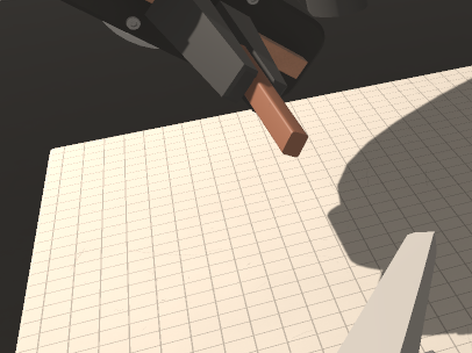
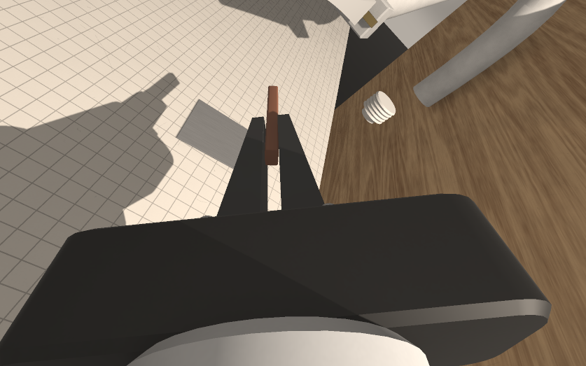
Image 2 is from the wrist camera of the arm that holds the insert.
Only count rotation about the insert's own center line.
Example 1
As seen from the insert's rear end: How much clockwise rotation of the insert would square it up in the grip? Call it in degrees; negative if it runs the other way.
-10
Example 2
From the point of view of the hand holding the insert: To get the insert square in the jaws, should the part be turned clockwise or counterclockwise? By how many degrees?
counterclockwise, 10°
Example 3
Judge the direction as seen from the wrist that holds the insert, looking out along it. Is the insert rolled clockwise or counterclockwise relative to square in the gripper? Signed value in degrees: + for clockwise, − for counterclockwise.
10
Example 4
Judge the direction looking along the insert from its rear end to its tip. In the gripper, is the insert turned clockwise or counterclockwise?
clockwise
